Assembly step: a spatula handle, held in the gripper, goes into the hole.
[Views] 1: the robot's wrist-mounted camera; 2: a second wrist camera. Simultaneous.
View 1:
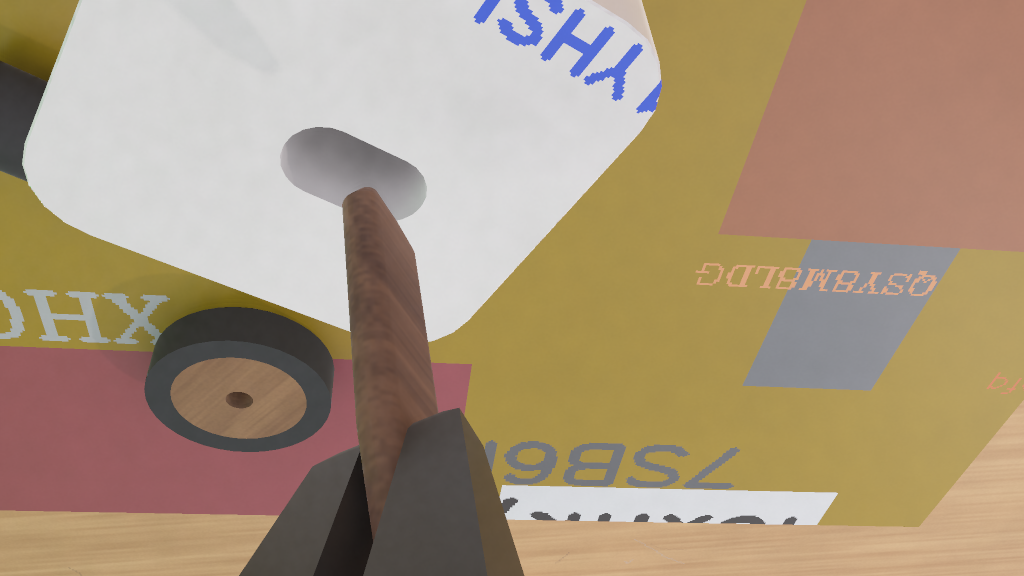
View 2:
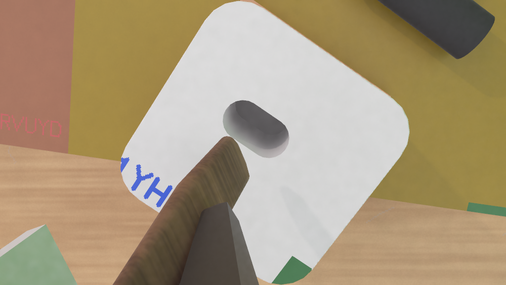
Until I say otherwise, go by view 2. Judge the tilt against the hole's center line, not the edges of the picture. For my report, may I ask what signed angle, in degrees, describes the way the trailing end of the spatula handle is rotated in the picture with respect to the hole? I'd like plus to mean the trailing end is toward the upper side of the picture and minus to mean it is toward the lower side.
-4°
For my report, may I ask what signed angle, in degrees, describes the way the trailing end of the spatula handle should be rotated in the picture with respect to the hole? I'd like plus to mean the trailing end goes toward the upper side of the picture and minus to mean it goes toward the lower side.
+4°
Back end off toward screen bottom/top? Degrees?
Toward screen bottom, 4°
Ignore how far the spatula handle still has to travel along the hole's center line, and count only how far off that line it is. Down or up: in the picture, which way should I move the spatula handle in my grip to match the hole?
up
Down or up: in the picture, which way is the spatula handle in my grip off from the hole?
down
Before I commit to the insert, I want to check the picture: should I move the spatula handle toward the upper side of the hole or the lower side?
Move it toward the upper side in the picture.
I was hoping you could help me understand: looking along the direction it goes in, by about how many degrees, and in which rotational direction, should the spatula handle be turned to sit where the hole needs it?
34° counterclockwise
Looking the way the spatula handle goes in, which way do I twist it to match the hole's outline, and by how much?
Counterclockwise, 34°
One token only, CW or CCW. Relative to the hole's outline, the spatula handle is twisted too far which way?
CW
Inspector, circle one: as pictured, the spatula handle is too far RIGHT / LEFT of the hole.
Left
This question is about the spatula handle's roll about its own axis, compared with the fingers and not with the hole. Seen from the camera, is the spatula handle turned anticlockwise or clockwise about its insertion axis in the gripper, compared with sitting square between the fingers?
Clockwise
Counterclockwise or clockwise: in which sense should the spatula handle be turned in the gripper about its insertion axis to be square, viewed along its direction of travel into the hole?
Counterclockwise
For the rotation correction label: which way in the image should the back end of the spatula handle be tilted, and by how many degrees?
Right, 7°
